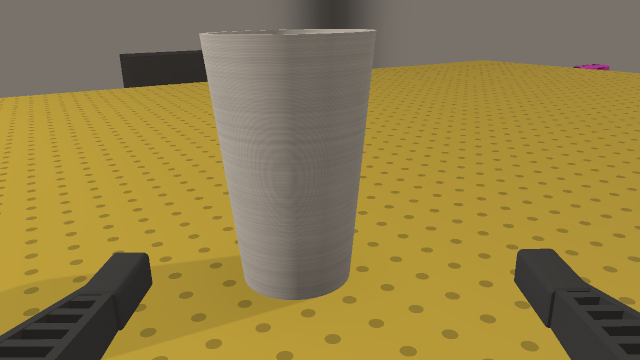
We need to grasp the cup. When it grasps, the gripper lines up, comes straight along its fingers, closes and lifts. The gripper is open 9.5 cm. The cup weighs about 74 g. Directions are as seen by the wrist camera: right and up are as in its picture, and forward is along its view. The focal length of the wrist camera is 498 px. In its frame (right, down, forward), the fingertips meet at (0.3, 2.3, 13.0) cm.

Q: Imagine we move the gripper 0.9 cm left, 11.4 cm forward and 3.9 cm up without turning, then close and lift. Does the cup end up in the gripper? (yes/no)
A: yes

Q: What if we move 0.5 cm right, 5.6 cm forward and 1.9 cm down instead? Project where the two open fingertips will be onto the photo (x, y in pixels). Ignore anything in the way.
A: (214, 292) and (469, 290)

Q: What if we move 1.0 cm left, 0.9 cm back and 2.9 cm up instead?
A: (96, 158) and (485, 153)

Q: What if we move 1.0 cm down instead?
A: (151, 306) and (514, 303)
